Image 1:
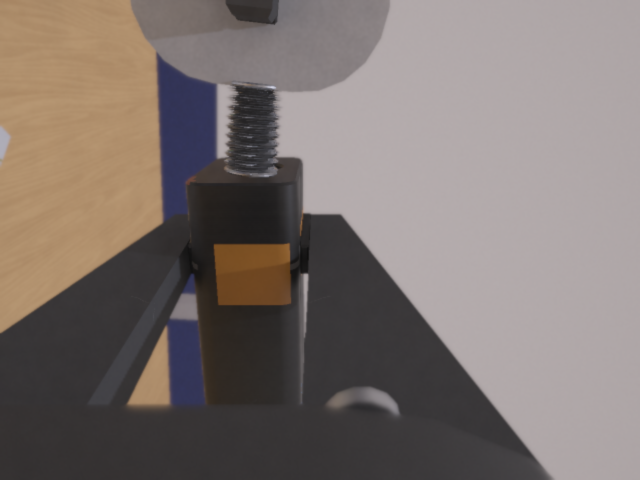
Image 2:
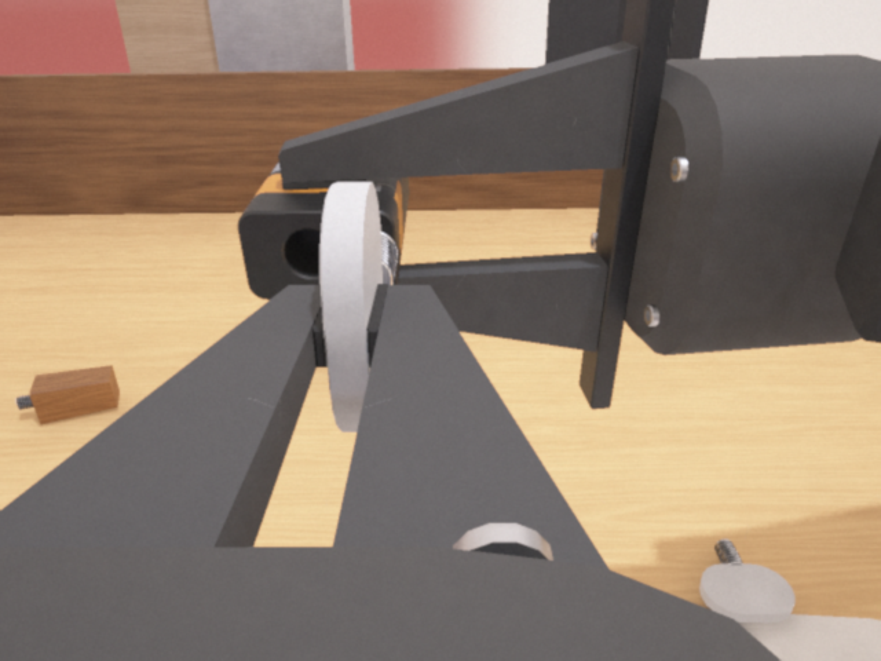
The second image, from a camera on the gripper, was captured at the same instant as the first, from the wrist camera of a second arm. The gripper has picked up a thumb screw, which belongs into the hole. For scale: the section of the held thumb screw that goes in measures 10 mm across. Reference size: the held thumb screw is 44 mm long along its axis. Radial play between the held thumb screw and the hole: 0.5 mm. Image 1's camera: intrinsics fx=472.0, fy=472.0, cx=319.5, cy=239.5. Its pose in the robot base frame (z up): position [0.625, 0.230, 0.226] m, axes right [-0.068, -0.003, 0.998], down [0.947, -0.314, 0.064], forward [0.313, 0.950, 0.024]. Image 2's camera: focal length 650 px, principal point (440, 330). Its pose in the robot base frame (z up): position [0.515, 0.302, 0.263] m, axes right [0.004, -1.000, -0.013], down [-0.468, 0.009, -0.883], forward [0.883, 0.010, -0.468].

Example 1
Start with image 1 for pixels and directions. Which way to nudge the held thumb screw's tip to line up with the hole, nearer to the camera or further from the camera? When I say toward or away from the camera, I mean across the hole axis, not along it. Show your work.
Image 1: tip at (250, 172), hole at (256, 166)
Image 2: tip at (374, 252), hole at (309, 254)
Let g be the gap along the axis, d the offset away from image 1's camera, and s the offset to the right in image 1
s ≈ -1.1 mm
In image 1 it looks -1.1 mm out along the axis: 0.99 g + 0.16 d = -1.1
In image 2 it looks 12.0 mm across the axis (right is positive): -0.83 d - 0.56 s = 12.0
Solving: g = 1.1 mm, d = -13.7 mm
Final answer: Further
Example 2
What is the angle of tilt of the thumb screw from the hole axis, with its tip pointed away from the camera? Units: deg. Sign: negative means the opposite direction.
1
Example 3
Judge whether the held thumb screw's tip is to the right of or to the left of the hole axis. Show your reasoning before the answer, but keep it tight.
Tip at (250, 172), hole at (256, 166)
Gap along the axis ≈ 1.2 mm
Pushed straight in, it lands at (251, 178)
Its miss has a component of 5.7 px to the left
Scale that way ≈ 5.07 px/mm
Offset = 5.7 / 5.07 = 1.1 mm
Final answer: Left
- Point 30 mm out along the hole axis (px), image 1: (249, 11)
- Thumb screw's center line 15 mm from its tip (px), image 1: (255, 87)
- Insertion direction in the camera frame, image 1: [0.00, 0.95, 0.31]
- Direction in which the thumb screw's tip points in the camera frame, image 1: [-0.11, 0.94, 0.31]
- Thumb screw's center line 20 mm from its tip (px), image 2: (364, 289)
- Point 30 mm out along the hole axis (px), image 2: (279, 329)
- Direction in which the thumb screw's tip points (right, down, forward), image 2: [0.00, -0.43, 0.90]
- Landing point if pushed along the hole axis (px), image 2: (375, 250)
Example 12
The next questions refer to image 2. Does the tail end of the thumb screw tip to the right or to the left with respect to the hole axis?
Left
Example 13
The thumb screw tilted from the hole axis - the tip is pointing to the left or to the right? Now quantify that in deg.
2° right
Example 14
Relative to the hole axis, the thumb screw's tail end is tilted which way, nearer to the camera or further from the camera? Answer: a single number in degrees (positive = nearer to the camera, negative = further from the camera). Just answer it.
6
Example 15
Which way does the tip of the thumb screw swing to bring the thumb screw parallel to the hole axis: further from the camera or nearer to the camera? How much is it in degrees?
6° nearer
